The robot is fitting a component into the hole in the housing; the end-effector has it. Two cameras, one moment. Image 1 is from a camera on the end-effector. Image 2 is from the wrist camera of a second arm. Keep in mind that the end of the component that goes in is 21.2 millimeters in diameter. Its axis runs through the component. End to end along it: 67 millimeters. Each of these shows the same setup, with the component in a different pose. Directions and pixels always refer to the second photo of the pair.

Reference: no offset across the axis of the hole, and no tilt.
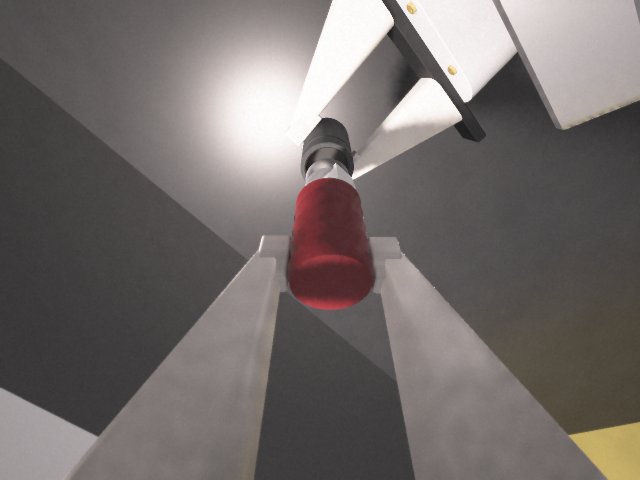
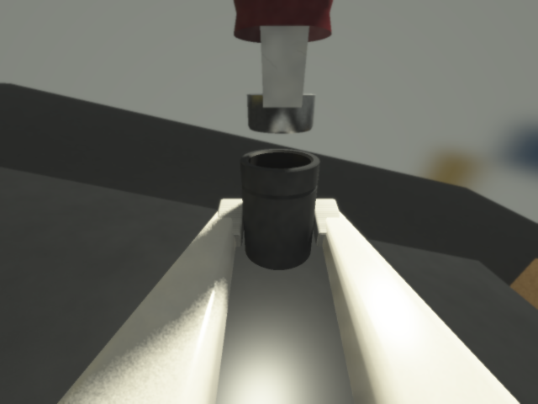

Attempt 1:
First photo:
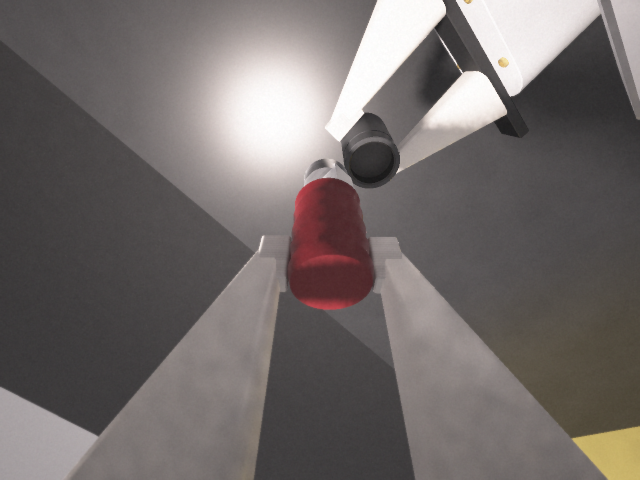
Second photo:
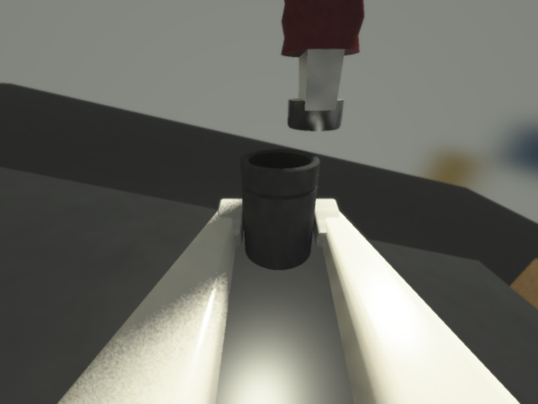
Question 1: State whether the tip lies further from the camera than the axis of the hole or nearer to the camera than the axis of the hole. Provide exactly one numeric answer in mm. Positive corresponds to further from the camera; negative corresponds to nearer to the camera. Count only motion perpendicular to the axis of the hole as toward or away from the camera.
+20.0
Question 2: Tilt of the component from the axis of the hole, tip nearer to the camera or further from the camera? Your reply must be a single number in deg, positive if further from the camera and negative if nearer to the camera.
0
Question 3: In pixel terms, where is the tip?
(313, 126)
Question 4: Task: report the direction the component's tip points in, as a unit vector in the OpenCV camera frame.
[0.01, 0.89, 0.45]

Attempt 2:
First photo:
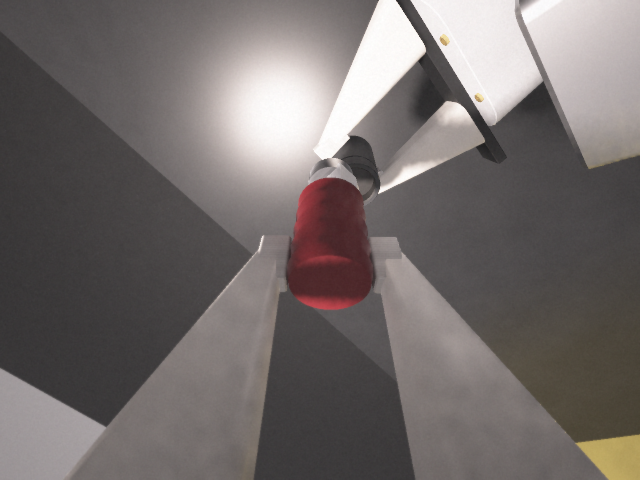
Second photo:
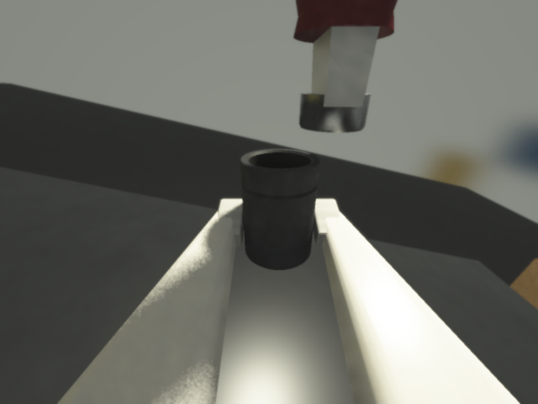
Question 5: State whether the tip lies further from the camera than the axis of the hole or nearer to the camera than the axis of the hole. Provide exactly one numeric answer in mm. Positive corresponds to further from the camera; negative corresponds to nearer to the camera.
+3.5
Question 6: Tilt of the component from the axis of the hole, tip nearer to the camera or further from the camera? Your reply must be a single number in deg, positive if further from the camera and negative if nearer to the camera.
0
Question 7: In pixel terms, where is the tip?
(330, 127)
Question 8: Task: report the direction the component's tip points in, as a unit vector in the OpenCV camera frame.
[0.00, 0.90, 0.44]

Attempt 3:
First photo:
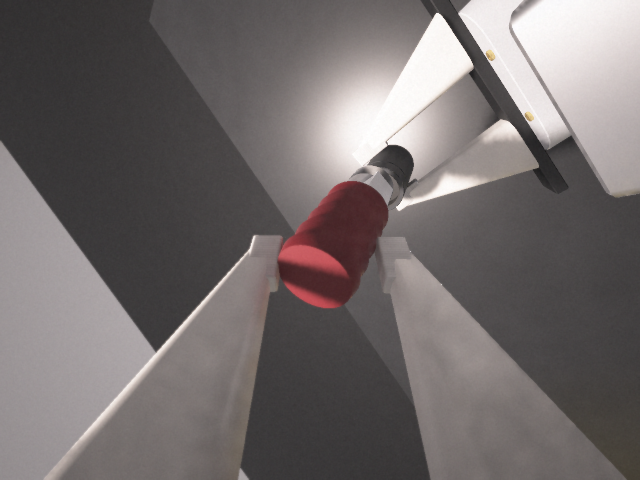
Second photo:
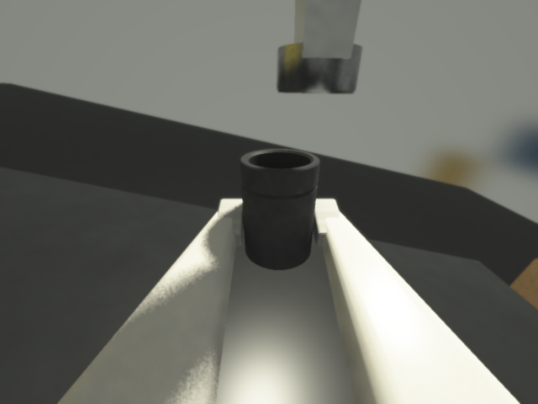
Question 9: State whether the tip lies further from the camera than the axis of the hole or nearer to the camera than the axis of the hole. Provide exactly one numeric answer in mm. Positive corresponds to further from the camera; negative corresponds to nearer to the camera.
-7.8
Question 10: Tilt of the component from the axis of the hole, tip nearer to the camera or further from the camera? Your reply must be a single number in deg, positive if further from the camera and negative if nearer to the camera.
-1
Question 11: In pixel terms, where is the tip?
(314, 93)
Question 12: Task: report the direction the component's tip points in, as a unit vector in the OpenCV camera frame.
[-0.02, 0.90, 0.43]

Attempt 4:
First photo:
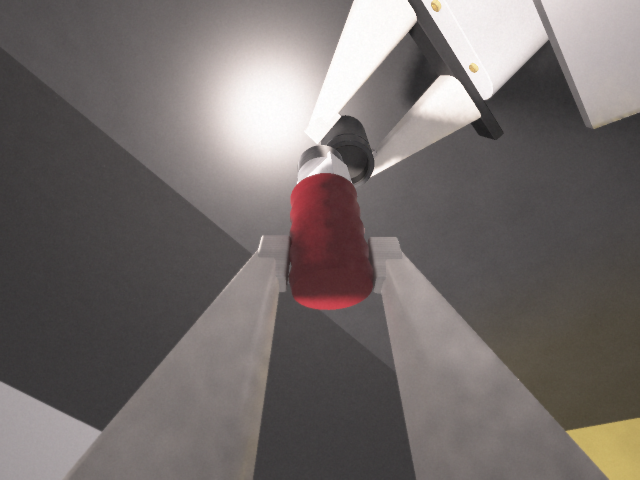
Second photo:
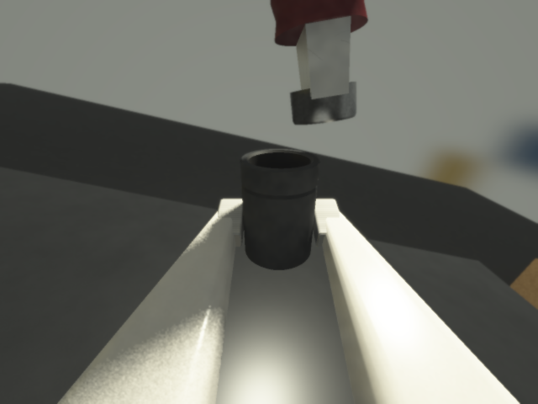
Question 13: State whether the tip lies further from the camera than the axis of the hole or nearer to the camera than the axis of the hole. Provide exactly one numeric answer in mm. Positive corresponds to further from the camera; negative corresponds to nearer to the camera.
+6.4
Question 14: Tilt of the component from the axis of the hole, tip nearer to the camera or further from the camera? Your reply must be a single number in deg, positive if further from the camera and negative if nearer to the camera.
-3
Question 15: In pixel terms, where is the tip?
(323, 120)
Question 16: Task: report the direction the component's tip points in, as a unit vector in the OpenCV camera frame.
[0.15, 0.91, 0.38]
